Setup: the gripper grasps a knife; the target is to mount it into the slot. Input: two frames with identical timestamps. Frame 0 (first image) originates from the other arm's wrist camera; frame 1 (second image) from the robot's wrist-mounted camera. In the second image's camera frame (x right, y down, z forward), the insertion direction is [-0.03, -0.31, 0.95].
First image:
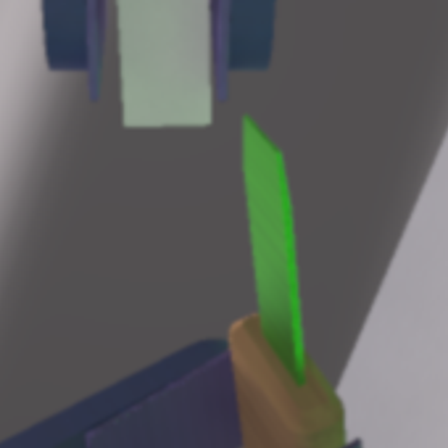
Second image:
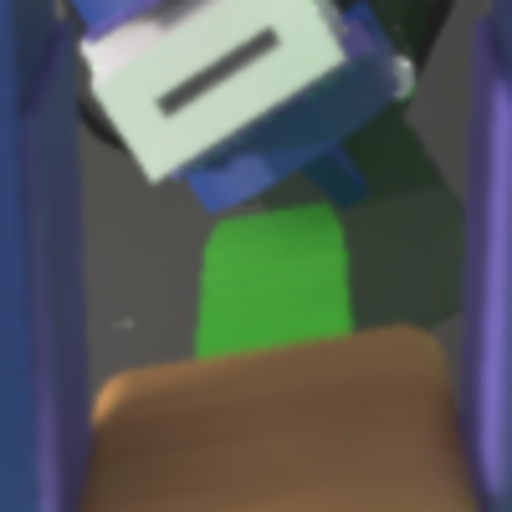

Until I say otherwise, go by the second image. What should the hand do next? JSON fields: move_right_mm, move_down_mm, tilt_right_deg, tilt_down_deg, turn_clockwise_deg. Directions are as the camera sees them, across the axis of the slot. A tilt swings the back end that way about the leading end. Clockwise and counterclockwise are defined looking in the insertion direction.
{"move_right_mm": -4.5, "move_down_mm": -10.6, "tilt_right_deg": 2, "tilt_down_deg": -7, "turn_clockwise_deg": -22}
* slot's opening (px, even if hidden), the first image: (167, 84)
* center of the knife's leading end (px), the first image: (261, 133)
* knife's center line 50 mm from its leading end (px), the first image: (288, 412)
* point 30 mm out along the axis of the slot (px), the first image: (174, 289)
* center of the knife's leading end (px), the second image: (274, 215)
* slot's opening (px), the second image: (217, 72)
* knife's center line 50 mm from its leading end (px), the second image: (275, 464)
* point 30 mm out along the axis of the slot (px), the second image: (221, 123)
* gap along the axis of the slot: 8 mm
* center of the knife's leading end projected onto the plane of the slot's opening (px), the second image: (270, 197)
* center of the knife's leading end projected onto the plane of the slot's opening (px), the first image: (261, 74)
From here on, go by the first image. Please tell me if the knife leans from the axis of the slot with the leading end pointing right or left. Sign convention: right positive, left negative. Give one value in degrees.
-5
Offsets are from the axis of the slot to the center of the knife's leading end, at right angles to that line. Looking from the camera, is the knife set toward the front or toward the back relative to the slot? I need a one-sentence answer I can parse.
It is set toward the back.
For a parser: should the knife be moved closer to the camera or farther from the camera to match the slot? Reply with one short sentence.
It should be moved closer to the camera.
